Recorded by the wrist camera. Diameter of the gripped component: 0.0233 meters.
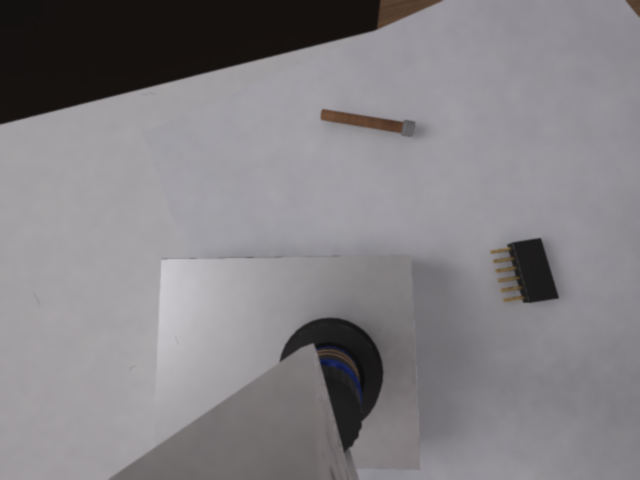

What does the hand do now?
It's lined up and straight, so slide it straight in.
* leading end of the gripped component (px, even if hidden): (329, 375)
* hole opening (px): (329, 378)
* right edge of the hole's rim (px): (364, 384)
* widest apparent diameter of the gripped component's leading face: 50 px
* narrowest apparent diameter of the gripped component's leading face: 47 px
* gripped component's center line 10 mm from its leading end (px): (328, 382)
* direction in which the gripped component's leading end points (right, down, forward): [0.06, 0.12, 0.99]
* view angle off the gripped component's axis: 16°
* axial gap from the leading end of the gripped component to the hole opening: 1 mm
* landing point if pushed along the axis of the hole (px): (329, 374)
